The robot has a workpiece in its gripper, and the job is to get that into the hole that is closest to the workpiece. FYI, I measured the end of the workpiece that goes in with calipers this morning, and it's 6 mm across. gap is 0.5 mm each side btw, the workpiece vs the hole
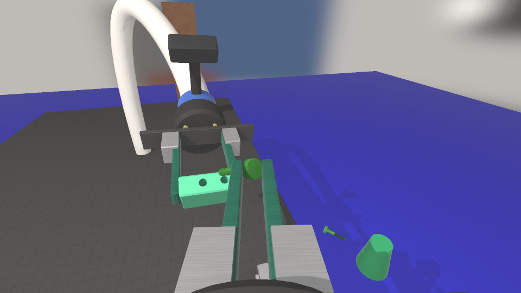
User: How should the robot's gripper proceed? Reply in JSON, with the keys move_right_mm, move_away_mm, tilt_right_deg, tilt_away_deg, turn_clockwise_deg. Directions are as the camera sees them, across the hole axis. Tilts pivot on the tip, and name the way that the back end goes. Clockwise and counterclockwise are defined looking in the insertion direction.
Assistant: {"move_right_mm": 3.7, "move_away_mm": 0.5, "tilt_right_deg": -32, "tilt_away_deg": 13, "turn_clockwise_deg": 0}
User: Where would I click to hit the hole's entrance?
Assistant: (224, 179)
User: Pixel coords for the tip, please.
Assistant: (221, 172)
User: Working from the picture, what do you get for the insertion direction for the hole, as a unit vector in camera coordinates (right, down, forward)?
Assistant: [-0.19, 0.49, 0.85]
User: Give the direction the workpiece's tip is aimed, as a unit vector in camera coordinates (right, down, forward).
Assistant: [-0.66, 0.16, 0.73]
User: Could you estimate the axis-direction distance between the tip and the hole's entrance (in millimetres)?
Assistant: 17.2 mm
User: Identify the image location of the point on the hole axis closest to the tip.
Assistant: (225, 172)
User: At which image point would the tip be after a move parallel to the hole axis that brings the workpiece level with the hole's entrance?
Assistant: (220, 179)
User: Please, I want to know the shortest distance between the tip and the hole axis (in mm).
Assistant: 3.7 mm
